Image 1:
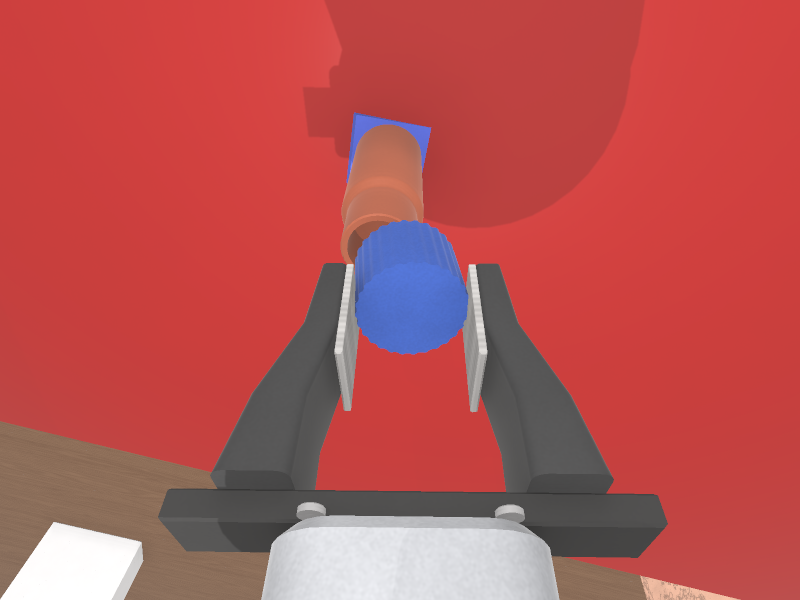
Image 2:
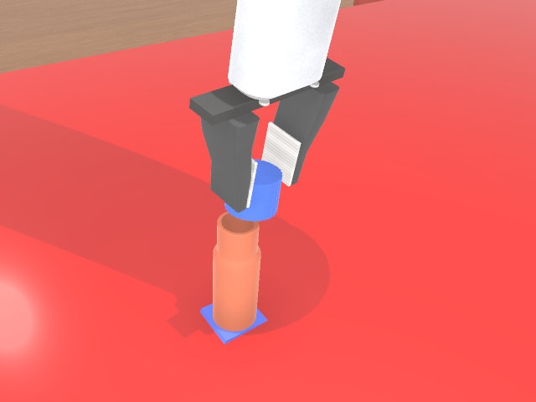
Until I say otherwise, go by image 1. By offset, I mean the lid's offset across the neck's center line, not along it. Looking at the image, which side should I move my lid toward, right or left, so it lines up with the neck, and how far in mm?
Left, 8 mm
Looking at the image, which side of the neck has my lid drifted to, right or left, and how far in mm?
Right, 8 mm
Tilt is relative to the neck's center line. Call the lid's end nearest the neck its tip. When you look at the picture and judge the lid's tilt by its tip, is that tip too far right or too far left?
The tip is too far left.
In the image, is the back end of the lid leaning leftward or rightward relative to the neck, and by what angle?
Rightward, 5.4°
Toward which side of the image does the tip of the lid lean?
Left
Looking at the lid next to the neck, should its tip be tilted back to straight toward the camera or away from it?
Its tip should be tilted back toward the camera.
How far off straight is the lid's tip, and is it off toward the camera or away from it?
1.7°, away from the camera
